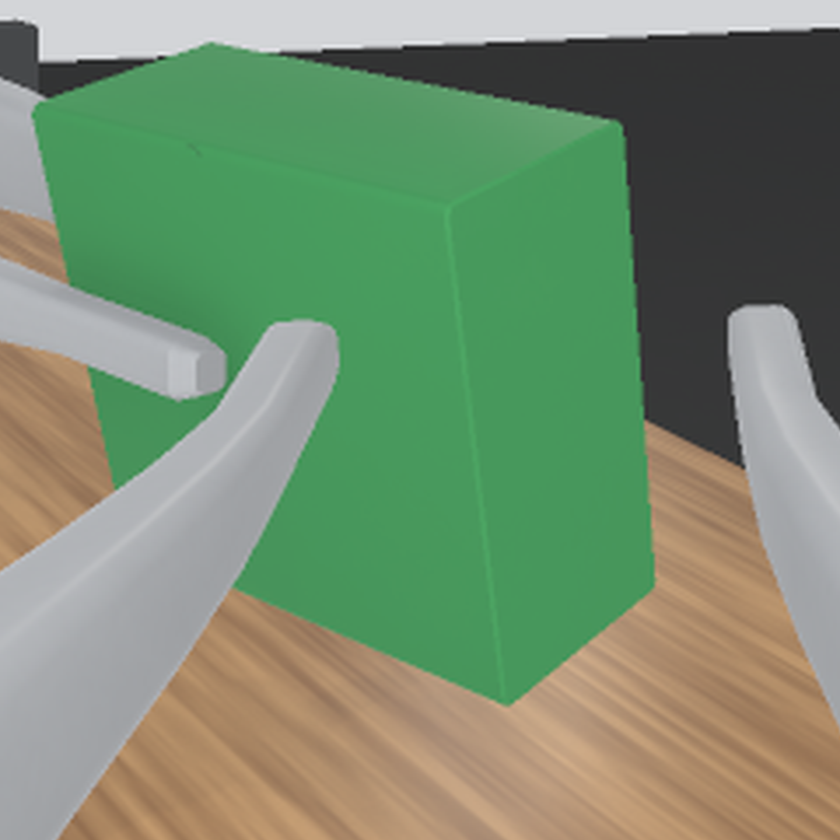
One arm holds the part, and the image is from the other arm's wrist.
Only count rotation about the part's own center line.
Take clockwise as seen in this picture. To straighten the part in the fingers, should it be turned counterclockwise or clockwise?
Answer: Clockwise
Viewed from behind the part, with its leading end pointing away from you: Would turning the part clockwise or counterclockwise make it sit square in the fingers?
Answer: Counterclockwise
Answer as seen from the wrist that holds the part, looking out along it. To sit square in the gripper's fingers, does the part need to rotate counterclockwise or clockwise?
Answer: Counterclockwise
